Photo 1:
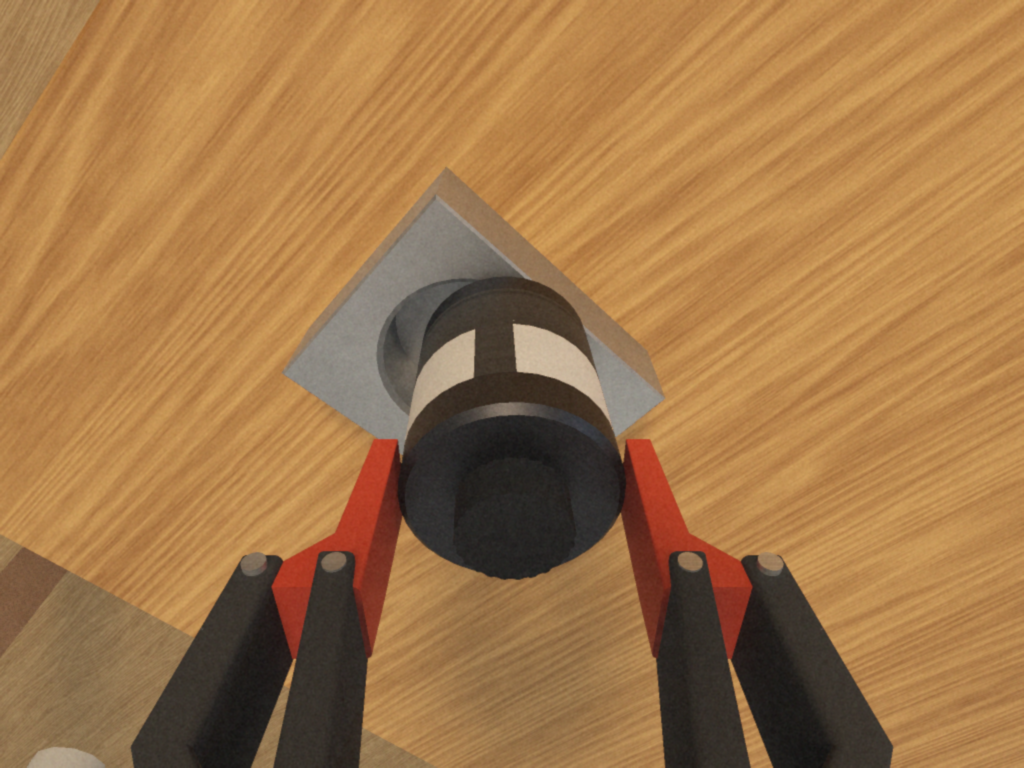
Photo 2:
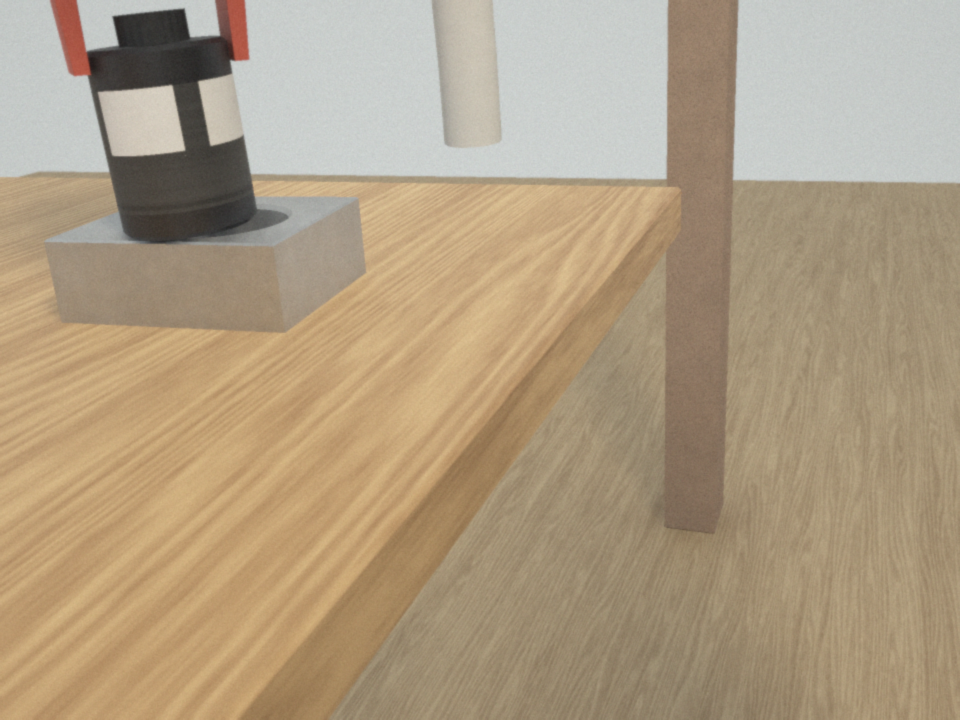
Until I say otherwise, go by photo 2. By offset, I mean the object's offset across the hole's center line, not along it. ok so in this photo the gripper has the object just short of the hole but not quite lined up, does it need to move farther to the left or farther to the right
farther to the right
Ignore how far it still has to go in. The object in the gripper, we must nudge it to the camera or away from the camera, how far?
Away from the camera, 8.2 mm.
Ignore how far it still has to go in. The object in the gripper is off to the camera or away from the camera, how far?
To the camera, 8.2 mm.
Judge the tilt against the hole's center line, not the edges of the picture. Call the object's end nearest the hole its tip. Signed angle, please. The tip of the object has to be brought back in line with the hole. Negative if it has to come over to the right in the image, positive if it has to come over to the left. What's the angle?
2°
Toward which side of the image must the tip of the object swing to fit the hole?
Left
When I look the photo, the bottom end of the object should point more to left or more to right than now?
left
